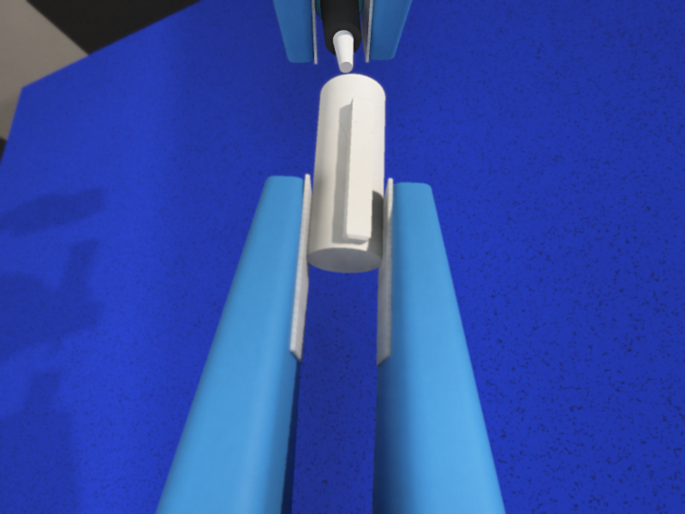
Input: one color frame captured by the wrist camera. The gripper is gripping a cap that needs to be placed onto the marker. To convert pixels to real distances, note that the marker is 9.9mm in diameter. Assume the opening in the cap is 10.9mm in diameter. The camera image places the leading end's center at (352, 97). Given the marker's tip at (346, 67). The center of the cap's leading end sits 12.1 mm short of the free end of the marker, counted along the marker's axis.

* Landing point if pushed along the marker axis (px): (348, 60)
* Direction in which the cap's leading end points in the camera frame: [0.05, -0.94, 0.34]
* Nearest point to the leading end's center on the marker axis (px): (350, 104)
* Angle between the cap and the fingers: 0°
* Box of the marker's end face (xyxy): [339, 61, 352, 72]
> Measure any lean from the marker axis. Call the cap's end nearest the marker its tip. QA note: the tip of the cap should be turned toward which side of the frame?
Left
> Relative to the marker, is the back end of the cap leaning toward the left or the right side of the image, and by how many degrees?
Toward the left side, 7 degrees
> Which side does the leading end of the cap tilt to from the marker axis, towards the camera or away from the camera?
Towards
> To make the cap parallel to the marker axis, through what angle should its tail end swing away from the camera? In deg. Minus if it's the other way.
-8
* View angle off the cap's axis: 49°
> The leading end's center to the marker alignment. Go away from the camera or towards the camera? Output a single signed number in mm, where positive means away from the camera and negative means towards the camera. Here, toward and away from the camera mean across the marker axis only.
1.8
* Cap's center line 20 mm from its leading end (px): (348, 179)
